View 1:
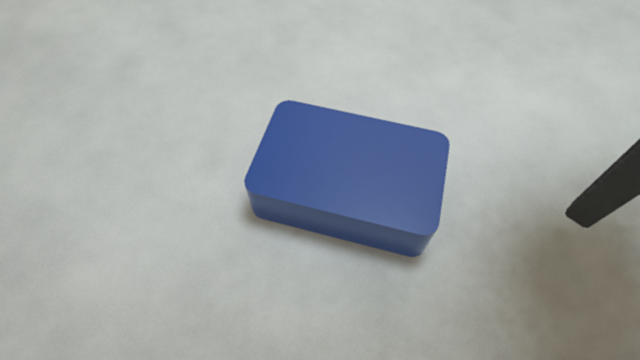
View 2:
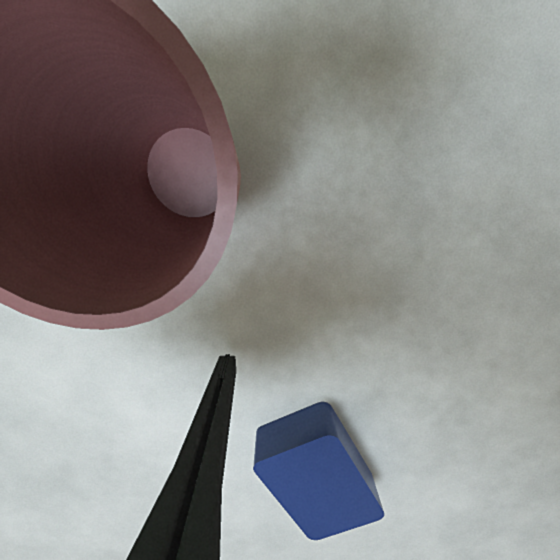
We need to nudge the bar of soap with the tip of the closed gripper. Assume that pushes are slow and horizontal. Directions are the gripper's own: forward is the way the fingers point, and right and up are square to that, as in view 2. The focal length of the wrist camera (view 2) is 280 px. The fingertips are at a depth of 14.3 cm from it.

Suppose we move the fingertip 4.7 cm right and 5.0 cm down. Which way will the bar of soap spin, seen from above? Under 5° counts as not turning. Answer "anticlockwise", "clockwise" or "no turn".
clockwise

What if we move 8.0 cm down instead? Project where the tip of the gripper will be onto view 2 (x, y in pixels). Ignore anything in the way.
(236, 471)

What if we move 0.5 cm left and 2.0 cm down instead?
(221, 393)
